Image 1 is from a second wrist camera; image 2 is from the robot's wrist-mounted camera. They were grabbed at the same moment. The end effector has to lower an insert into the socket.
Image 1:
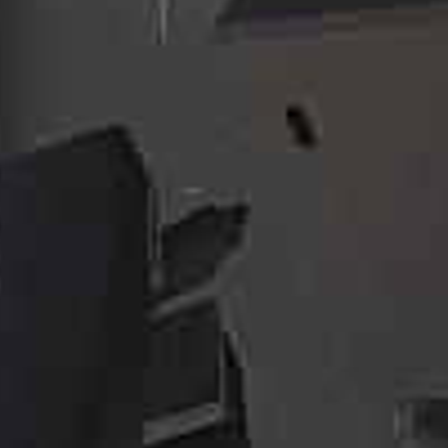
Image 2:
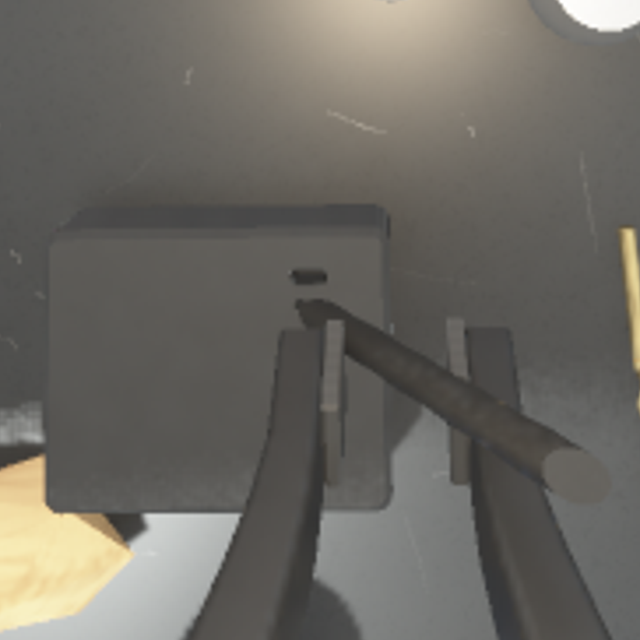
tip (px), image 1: (238, 225)
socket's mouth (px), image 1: (300, 128)
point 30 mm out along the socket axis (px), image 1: (204, 315)
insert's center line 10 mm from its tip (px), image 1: (187, 253)
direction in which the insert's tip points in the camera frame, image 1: [0.54, -0.24, 0.81]
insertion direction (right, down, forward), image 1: [0.37, -0.63, 0.68]
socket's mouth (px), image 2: (308, 277)
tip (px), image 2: (308, 308)
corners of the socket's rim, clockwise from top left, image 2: (290, 270), (326, 270), (326, 284), (290, 284)
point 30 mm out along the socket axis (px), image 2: (293, 337)
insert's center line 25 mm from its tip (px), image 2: (376, 350)
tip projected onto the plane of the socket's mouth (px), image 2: (316, 275)
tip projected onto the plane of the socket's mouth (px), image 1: (293, 119)
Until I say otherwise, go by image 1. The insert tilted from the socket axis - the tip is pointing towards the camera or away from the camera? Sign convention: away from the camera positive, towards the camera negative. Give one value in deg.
+18.1
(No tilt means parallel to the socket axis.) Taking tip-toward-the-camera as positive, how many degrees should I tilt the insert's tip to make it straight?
18.1 degrees
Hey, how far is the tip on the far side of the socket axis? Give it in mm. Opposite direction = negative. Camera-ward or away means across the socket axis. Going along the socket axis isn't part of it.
-1
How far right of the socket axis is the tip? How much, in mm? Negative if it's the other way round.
-1
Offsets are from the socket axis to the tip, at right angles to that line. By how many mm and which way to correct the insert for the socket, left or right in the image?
1 mm right
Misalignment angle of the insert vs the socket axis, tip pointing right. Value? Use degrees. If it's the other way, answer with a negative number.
+18.5
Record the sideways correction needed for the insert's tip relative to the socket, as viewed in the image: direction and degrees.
Left, 18.5°
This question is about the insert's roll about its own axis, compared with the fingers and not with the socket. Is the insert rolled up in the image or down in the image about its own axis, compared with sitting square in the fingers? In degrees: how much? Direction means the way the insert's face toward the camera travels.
27.5 degrees down
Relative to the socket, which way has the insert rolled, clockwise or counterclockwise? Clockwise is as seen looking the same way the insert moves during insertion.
clockwise
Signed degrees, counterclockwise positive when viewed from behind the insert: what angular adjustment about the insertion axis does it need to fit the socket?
+28.3
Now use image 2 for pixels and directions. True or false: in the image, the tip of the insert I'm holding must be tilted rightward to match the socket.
True
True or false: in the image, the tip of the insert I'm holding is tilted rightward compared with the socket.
False
